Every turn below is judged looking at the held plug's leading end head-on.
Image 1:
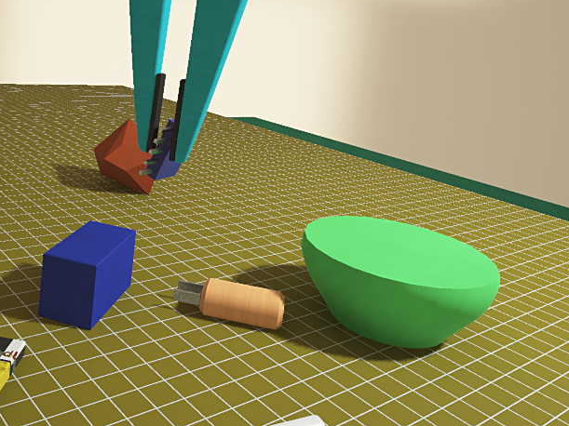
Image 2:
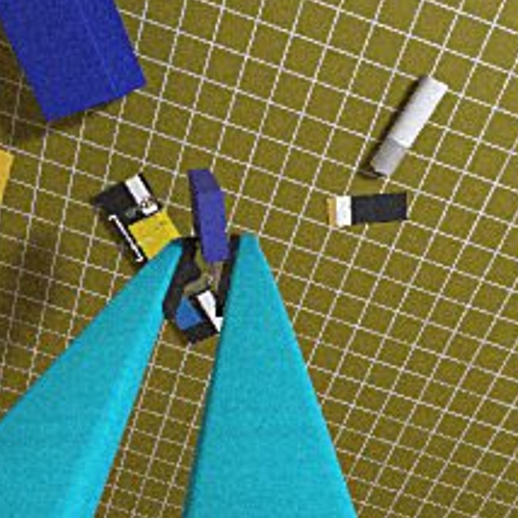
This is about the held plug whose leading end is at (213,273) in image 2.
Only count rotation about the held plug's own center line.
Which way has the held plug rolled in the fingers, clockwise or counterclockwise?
clockwise
